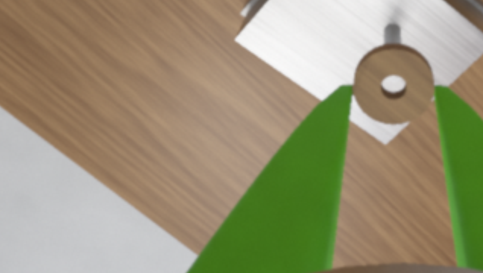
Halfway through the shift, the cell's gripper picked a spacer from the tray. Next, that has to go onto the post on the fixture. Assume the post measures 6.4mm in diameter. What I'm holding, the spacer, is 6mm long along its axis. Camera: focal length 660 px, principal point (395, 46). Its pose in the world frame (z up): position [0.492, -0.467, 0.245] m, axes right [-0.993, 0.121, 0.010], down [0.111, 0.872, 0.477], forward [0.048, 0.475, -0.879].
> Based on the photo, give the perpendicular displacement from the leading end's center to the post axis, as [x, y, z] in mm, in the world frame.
[1.0, 7.4, 0.0]
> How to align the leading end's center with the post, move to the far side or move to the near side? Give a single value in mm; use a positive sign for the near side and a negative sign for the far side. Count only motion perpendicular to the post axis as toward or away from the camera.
-8
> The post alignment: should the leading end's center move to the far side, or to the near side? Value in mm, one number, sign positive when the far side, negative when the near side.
8
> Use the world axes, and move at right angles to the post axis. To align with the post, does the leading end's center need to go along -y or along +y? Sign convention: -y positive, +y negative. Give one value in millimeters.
-7
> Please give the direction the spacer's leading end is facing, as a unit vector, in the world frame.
[0.02, 0.15, -0.99]
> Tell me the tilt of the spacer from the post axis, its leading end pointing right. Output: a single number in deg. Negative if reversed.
0
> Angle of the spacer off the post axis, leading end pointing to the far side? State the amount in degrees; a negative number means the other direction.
9
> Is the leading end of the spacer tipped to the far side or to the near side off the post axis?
Far side
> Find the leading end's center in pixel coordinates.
(393, 80)
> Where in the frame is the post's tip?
(392, 74)
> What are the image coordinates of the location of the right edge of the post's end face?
(402, 74)
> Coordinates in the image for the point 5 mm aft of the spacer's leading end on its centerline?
(393, 86)
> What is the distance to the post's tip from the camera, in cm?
21.4 cm
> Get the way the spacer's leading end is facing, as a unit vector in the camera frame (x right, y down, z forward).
[-0.01, -0.34, 0.94]
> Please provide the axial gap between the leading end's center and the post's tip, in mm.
16 mm
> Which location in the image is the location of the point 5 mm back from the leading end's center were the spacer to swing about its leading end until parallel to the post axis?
(393, 89)
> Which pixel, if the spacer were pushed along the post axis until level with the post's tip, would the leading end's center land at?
(393, 54)
